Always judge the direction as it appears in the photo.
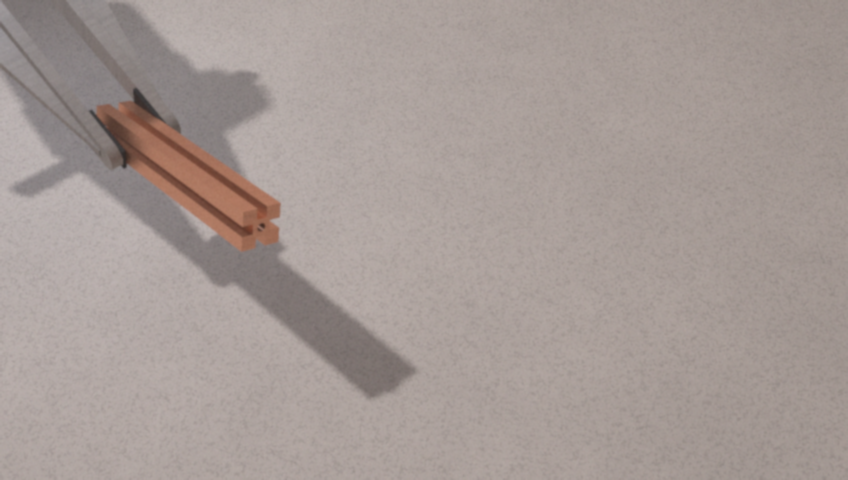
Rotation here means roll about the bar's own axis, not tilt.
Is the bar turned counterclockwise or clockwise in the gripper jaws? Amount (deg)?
Clockwise, 19 degrees

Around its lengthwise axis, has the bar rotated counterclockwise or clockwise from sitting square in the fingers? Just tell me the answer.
Clockwise
